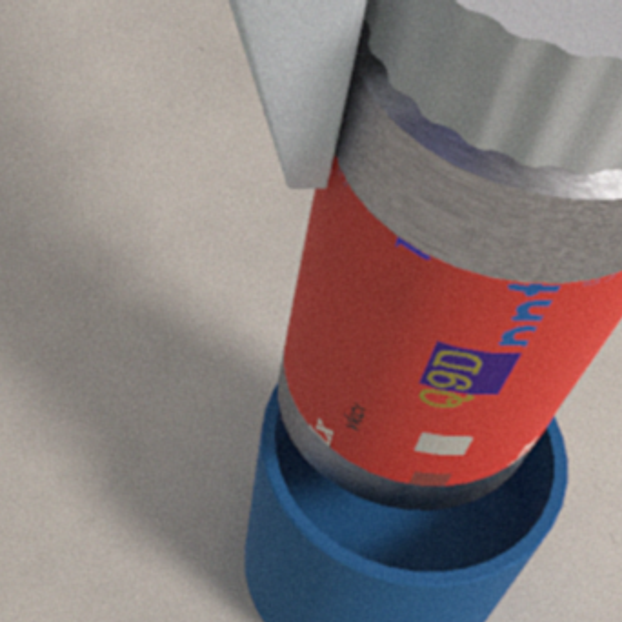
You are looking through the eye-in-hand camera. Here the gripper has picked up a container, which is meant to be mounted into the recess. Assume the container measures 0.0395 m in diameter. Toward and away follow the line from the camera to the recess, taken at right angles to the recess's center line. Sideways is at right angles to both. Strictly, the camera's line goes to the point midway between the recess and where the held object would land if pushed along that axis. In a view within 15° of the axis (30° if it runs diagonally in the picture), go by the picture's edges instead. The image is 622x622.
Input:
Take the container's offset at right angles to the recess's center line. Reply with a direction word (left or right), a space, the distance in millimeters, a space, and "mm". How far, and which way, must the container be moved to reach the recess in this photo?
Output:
right 3.8 mm
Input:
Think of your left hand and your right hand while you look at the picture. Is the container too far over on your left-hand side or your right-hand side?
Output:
It's too far over on the left-hand side.
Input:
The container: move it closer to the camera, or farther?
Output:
Closer
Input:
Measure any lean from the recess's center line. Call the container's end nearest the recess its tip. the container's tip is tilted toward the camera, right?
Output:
no
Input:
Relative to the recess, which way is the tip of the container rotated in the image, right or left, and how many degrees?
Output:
Left, 2 degrees
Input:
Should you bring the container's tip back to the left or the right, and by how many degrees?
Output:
The right, 2°
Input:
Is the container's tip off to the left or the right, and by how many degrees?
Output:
The left, 2°
